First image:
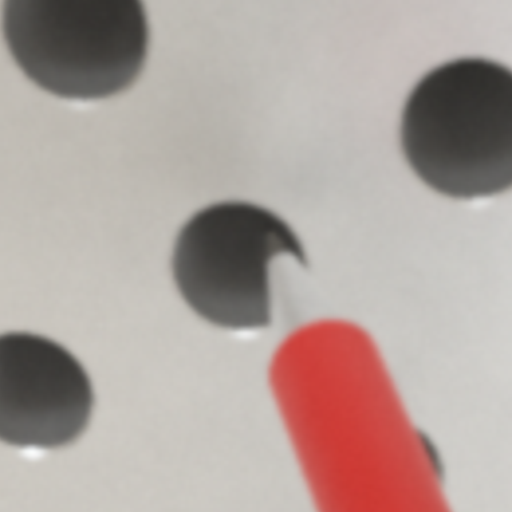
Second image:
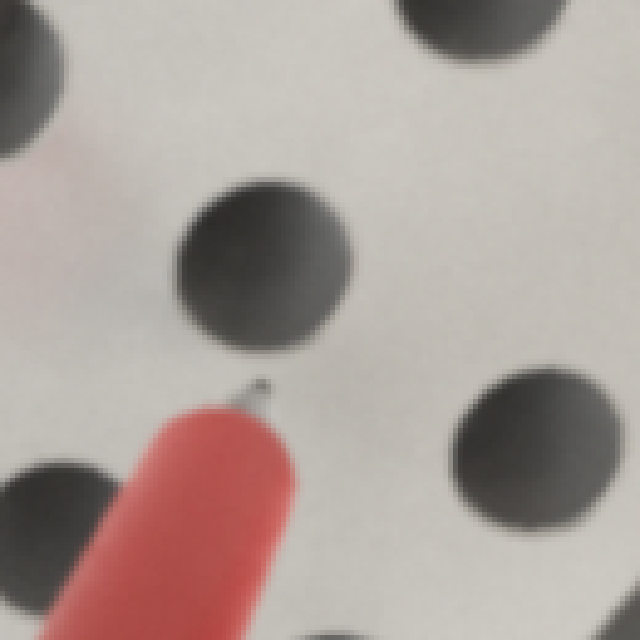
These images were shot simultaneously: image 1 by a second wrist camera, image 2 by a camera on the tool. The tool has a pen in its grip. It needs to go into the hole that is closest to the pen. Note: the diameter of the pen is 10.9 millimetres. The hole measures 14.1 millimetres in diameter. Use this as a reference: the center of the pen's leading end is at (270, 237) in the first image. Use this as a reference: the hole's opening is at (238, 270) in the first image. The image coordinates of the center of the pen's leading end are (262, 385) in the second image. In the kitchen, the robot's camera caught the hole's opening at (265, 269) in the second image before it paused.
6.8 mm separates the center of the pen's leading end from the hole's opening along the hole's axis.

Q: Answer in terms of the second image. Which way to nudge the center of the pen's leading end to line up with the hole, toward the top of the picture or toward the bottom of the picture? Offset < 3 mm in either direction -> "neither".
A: up
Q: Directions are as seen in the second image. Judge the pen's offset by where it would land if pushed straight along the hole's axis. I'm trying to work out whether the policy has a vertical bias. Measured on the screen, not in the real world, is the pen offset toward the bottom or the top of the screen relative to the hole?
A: Bottom
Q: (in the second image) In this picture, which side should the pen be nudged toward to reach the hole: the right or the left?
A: It should be nudged toward the right.
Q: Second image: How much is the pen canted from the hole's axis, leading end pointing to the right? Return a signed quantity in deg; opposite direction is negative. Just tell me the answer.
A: 18
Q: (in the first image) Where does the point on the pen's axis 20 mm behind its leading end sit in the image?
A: (315, 348)
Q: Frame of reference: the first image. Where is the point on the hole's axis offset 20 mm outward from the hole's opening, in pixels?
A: (222, 355)
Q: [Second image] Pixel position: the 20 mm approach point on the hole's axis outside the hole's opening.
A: (316, 341)
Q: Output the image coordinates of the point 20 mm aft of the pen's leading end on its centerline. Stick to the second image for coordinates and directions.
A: (225, 464)
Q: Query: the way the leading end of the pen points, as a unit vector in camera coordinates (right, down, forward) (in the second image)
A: [0.31, -0.30, 0.90]
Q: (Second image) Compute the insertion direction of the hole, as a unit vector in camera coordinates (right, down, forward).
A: [0.00, -0.33, 0.94]
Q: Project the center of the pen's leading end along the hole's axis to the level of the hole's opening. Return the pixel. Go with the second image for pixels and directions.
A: (247, 359)
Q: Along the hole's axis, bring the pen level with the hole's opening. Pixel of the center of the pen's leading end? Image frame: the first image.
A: (274, 210)
